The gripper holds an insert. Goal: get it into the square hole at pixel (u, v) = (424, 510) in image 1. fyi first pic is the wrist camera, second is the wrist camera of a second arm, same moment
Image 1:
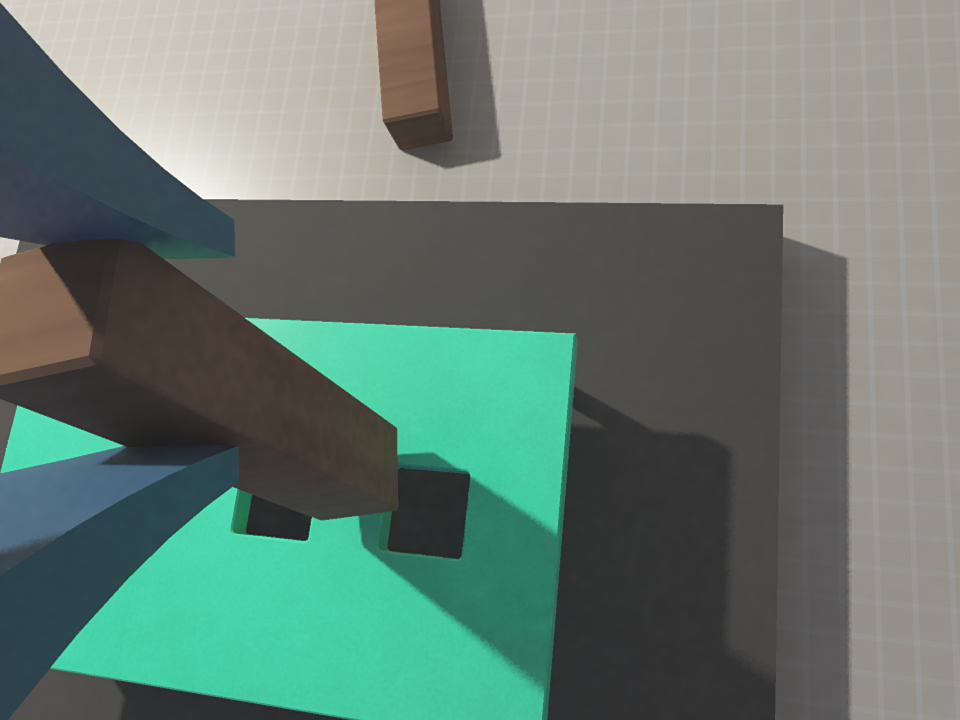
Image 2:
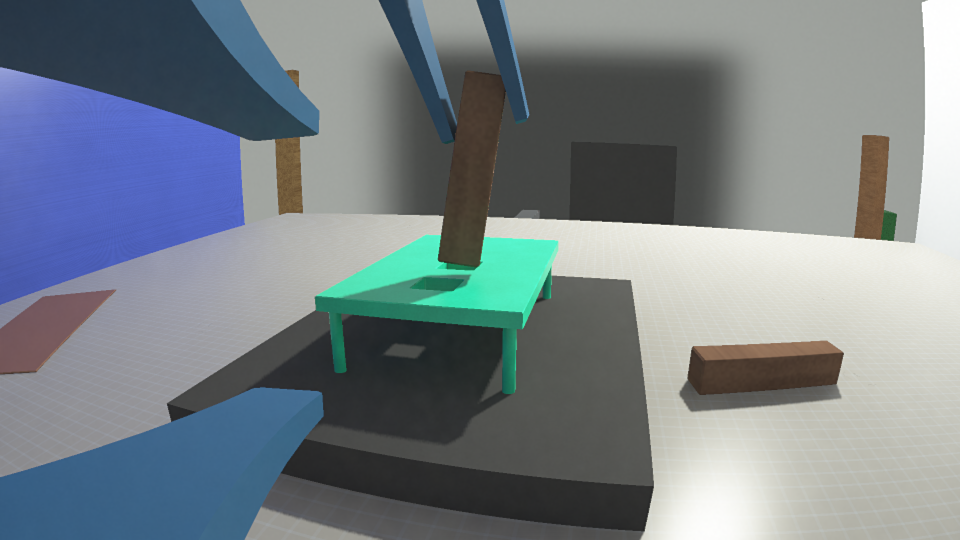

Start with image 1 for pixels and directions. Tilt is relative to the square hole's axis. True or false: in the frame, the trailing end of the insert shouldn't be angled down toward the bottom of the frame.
False
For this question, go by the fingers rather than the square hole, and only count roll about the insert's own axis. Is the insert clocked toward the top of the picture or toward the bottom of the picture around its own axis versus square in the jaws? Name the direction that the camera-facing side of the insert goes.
Up
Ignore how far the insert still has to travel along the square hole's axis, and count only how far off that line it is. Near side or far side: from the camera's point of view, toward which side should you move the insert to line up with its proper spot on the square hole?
Near side
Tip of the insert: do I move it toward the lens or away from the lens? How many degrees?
Away from the lens, 9°
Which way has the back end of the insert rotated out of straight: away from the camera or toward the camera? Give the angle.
Away from the camera, 9°
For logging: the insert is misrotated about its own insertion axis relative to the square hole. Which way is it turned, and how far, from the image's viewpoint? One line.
counterclockwise 12 degrees
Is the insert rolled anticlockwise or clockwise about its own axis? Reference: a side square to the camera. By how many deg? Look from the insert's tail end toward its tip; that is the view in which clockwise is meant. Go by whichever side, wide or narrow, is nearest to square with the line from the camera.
32 degrees anticlockwise
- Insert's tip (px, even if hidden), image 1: [359, 474]
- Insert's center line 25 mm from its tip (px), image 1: [296, 439]
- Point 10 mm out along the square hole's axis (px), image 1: [410, 507]
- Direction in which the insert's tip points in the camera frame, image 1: [0.31, 0.37, 0.87]
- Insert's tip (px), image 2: [459, 262]
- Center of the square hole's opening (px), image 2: [437, 283]
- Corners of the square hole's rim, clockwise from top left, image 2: [409, 288], [424, 277], [464, 279], [452, 291]
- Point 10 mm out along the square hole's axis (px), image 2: [437, 259]
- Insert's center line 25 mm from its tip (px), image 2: [467, 204]
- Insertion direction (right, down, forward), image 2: [0.00, 0.97, 0.25]
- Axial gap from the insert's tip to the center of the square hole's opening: 6 mm
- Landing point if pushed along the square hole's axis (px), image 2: [459, 276]
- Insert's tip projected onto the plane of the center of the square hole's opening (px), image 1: [370, 477]
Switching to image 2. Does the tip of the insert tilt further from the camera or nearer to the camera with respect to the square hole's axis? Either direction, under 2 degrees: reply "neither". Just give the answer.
Nearer
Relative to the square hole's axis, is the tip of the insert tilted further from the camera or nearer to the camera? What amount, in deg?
5 degrees nearer
